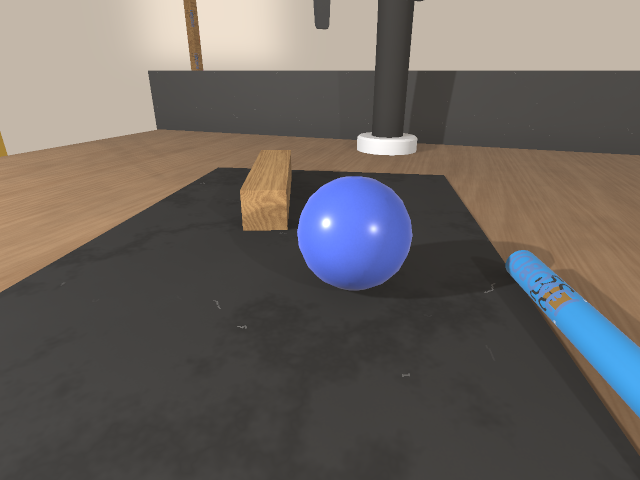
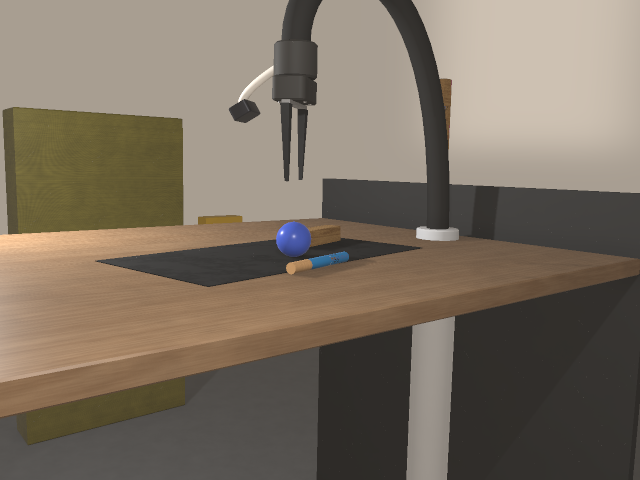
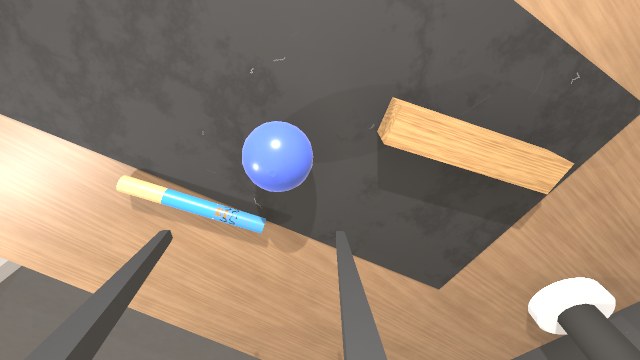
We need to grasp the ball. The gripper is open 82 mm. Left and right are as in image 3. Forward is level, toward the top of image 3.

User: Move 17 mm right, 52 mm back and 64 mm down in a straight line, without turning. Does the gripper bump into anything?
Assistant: No.
